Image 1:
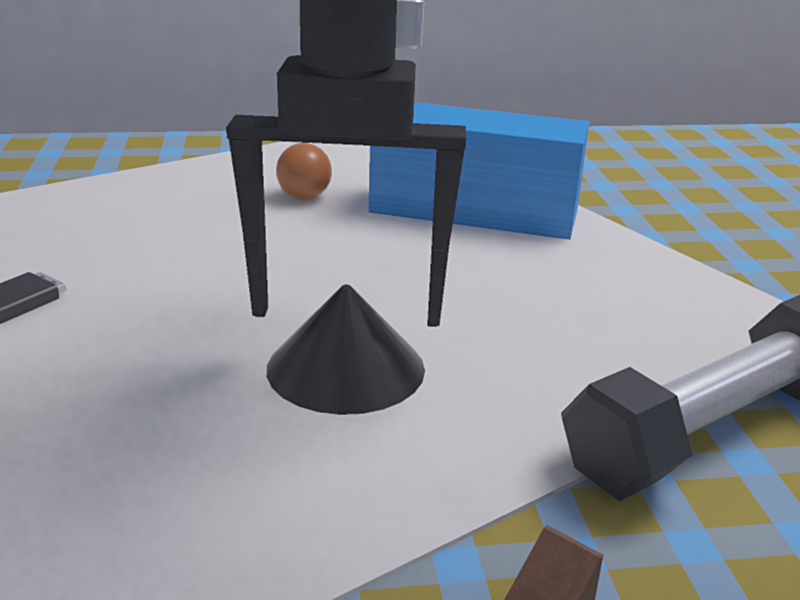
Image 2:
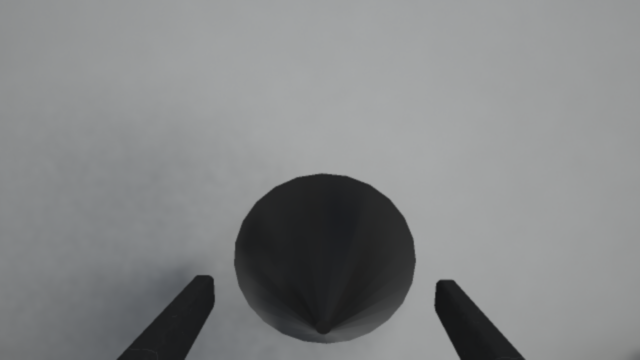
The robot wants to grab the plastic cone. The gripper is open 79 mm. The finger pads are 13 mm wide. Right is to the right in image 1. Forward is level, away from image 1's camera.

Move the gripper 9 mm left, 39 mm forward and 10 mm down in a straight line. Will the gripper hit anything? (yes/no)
no
